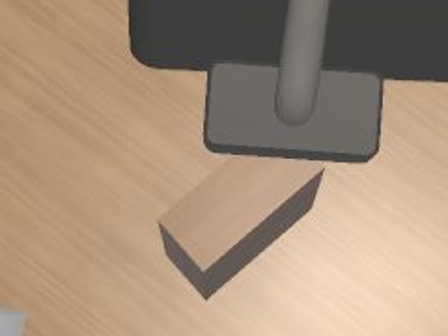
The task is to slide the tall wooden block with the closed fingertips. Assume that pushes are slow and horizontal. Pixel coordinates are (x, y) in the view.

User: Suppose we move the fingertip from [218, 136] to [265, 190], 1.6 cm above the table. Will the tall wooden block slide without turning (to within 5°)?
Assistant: No.
